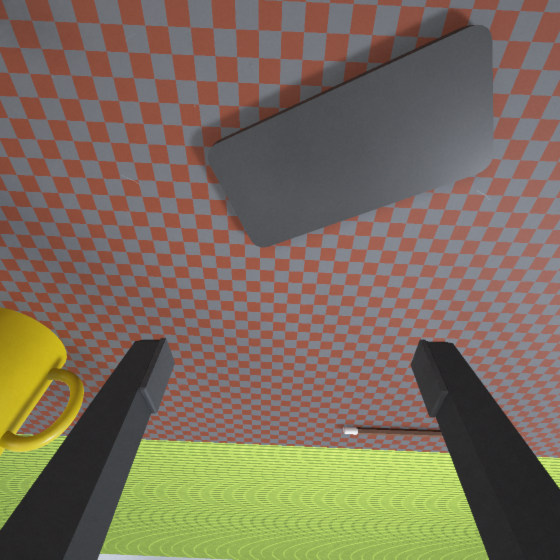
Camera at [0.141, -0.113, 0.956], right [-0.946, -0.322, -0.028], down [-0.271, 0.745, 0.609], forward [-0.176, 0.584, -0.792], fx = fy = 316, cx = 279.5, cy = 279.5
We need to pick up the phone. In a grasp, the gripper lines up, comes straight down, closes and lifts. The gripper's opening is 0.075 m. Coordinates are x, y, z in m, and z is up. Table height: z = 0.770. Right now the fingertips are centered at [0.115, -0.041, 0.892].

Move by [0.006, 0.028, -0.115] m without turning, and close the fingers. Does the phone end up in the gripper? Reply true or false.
false

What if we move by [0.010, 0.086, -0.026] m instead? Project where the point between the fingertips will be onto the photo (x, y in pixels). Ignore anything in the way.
[218, 407]
